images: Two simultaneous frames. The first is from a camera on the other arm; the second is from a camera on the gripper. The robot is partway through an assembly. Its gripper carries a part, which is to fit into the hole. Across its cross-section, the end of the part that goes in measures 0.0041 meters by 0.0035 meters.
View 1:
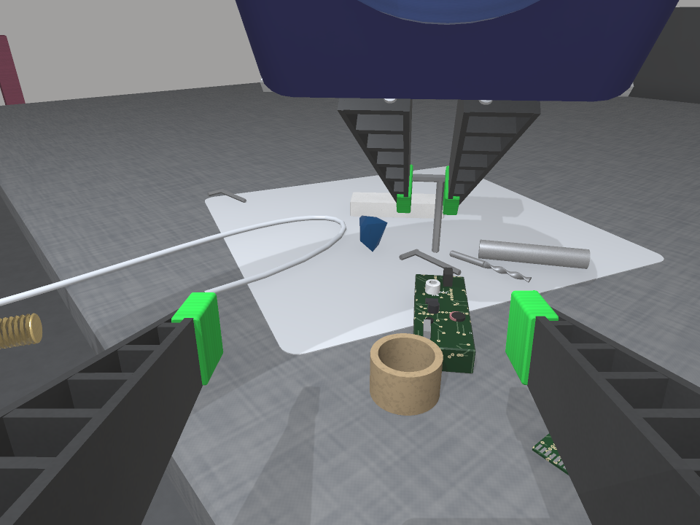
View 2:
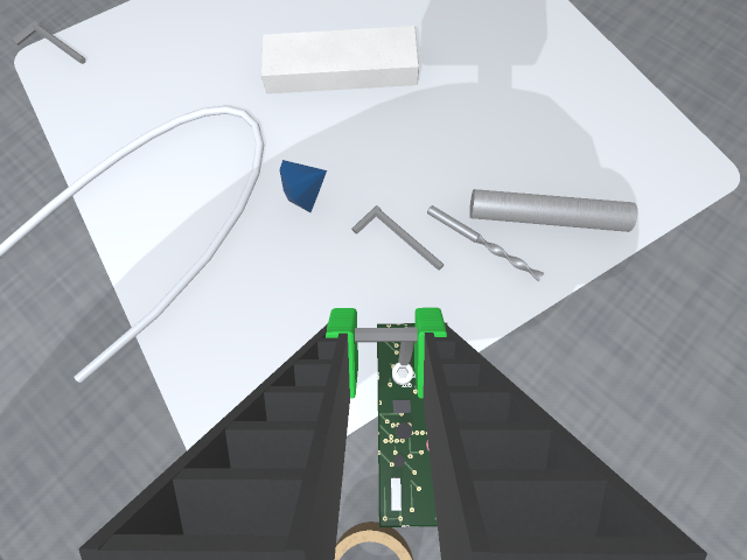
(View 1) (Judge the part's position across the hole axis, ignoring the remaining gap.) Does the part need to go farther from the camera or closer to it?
Closer to the camera, by 1.2 mm.

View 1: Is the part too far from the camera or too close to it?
Too far from the camera, by 1.2 mm.

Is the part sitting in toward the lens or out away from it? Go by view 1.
out
